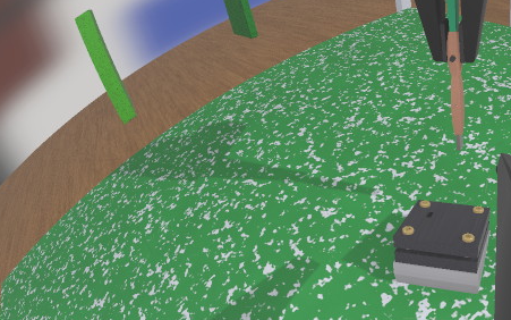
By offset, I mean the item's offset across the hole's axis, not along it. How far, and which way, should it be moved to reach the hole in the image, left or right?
15.1 mm left

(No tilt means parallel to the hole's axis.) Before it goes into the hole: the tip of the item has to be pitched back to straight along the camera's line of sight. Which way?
Toward the lens

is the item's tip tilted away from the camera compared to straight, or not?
yes

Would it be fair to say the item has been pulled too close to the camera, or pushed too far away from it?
pushed

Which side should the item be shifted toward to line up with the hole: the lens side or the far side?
the lens side

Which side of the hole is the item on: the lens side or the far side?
the far side

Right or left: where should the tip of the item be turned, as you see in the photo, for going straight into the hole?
left

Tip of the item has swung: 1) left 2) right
2
